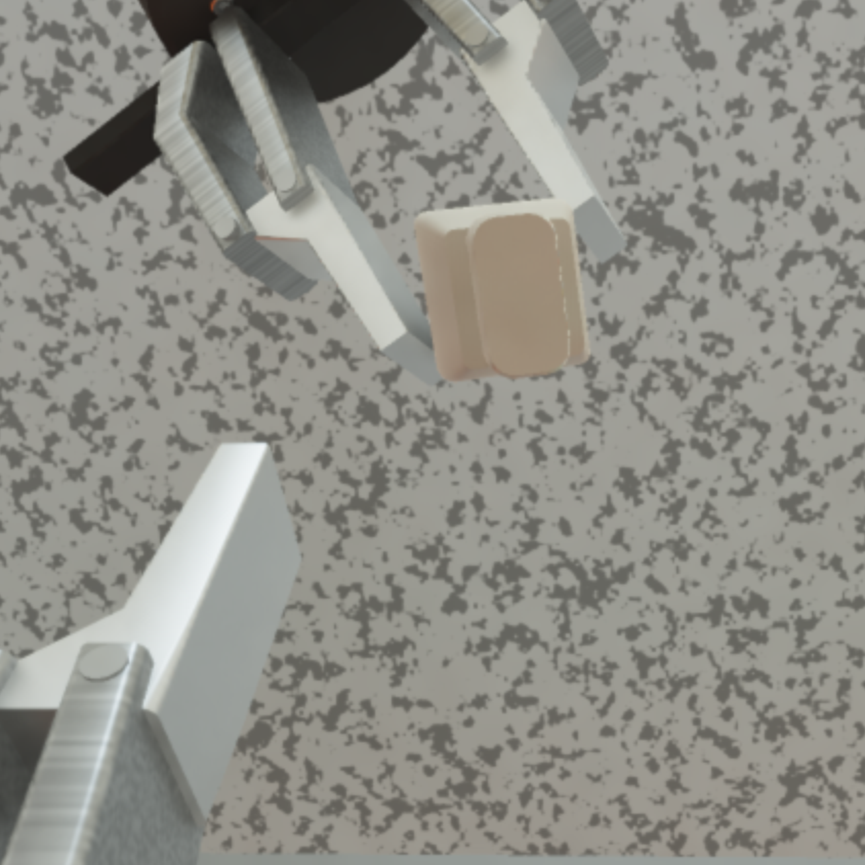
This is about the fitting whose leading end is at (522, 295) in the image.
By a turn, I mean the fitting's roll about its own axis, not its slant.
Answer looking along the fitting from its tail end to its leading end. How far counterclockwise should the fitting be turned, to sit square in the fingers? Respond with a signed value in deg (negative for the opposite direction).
-29
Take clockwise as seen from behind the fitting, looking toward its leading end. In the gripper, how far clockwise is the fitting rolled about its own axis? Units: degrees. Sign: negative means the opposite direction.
-29
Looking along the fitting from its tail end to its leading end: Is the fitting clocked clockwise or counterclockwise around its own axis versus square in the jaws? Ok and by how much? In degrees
Counterclockwise, 29°
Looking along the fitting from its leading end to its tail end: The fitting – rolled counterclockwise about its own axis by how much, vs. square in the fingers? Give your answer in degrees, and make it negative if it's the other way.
-29
